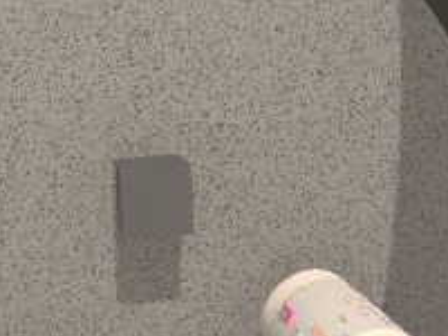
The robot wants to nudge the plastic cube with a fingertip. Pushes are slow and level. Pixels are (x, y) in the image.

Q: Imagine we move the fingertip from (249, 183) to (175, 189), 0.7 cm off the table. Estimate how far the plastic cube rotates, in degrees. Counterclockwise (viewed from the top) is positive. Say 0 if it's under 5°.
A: 0
